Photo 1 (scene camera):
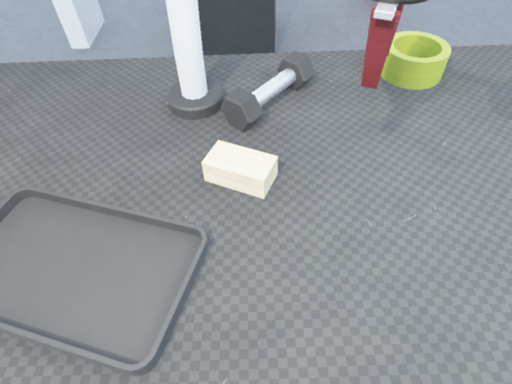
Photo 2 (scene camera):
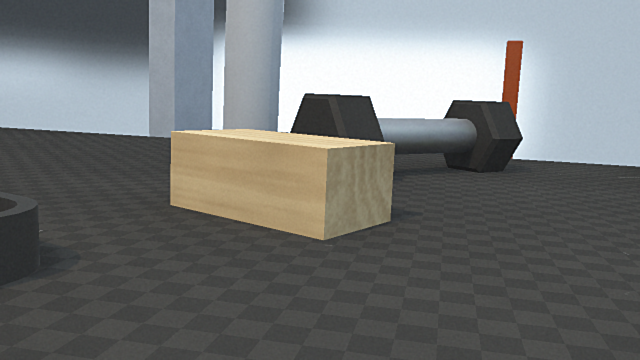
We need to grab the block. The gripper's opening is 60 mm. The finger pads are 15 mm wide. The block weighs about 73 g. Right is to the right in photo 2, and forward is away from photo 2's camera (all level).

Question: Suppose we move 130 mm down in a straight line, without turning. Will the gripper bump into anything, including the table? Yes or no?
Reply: No
